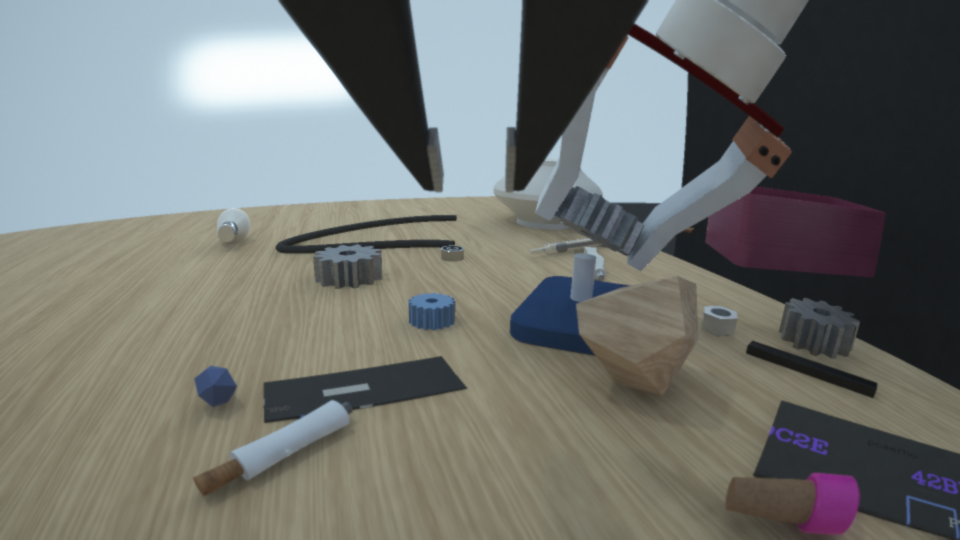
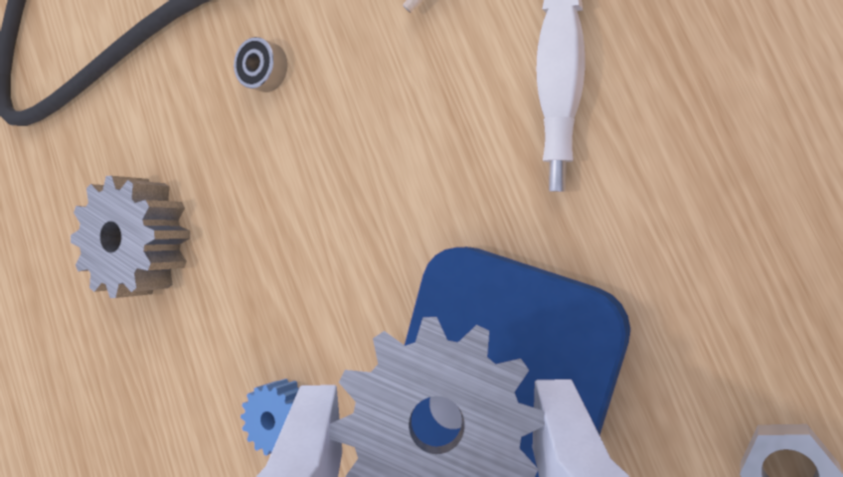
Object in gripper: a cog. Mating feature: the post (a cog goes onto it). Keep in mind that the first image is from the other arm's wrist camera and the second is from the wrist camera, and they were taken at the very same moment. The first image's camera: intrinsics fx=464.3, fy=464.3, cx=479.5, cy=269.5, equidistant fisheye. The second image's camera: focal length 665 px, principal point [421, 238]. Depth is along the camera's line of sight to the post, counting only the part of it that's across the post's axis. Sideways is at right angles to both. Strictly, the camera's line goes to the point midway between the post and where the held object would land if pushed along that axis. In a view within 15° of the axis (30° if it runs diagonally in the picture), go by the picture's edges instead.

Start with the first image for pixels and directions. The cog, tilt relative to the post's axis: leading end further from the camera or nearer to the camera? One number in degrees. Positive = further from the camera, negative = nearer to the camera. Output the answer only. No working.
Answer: -17
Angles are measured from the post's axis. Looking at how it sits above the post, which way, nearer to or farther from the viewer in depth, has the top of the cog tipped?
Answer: Away from the viewer
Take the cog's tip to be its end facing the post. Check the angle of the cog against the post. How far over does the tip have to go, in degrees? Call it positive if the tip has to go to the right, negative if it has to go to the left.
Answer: +23°
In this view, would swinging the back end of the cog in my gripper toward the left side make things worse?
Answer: No
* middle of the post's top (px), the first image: [585, 256]
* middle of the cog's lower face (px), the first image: [589, 235]
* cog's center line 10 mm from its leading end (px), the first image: [598, 218]
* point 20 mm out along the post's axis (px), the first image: [588, 219]
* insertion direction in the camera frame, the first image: [-0.02, 0.96, 0.29]
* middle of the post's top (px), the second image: [450, 405]
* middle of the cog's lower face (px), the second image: [436, 420]
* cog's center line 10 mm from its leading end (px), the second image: [436, 422]
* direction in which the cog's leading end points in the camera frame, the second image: [0.02, 0.21, 0.98]
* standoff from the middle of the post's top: 12 mm
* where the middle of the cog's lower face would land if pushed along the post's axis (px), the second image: [455, 408]
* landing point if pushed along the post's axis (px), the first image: [588, 256]
